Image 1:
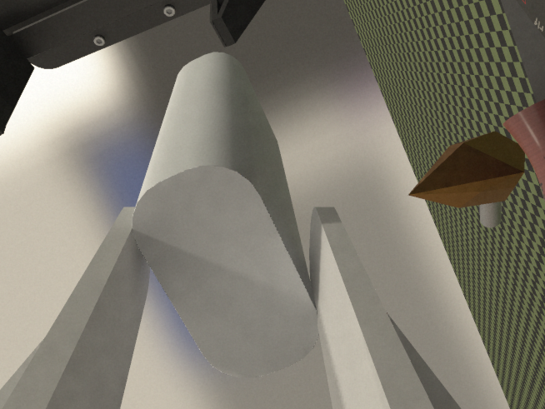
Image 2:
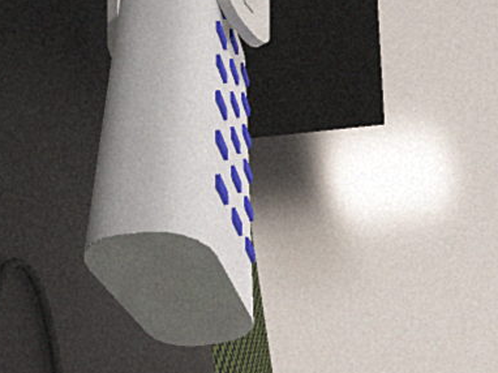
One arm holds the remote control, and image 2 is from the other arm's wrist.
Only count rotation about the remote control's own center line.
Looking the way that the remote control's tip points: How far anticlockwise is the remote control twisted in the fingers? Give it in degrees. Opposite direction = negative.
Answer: +24.9
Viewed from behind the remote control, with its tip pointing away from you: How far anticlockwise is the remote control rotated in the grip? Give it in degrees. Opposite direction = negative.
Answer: +24.9
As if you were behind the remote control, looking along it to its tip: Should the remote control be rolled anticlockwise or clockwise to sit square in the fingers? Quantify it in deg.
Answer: 24.9° clockwise
